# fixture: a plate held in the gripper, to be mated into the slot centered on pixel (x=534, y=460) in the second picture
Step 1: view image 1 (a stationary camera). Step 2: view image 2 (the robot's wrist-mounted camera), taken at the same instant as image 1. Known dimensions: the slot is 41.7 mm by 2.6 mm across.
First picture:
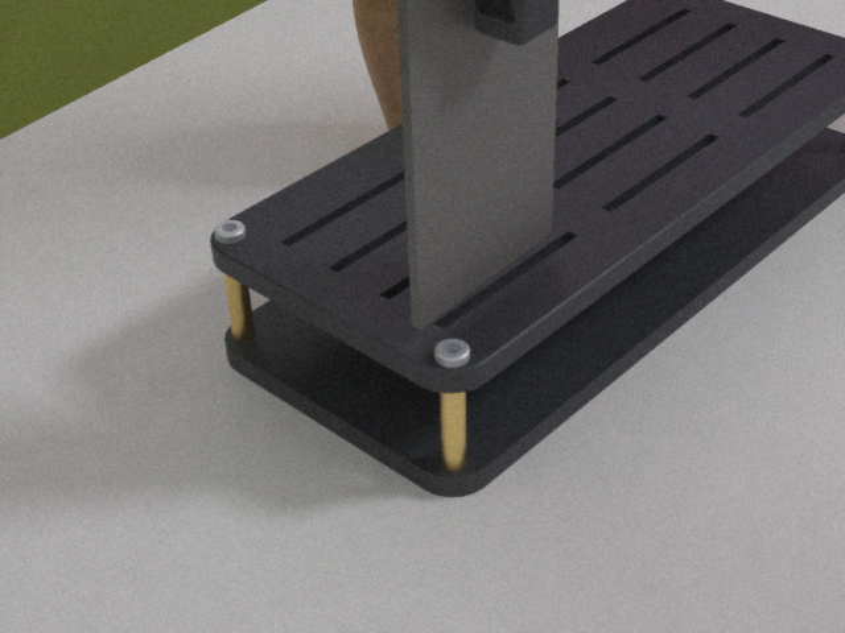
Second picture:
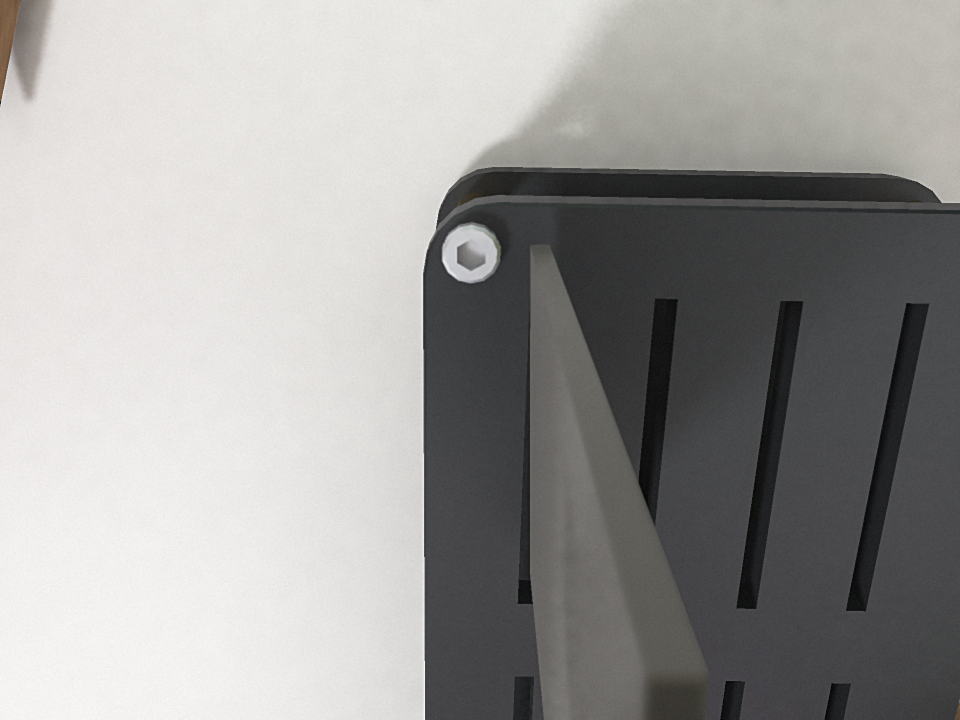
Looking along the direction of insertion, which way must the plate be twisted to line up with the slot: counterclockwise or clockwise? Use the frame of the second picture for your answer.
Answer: clockwise

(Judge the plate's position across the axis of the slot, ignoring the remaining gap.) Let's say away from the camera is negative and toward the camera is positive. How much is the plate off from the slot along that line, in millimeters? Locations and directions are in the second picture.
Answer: +7 mm

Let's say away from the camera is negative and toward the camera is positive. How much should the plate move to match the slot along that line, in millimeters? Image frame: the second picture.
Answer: -7 mm

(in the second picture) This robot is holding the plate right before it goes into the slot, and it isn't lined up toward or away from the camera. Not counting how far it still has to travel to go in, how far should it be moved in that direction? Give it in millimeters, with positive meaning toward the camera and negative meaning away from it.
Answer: -7 mm

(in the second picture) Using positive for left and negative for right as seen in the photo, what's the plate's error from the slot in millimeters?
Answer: -1 mm

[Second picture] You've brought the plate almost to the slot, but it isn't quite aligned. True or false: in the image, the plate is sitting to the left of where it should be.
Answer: False

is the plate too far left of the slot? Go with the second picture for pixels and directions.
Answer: no
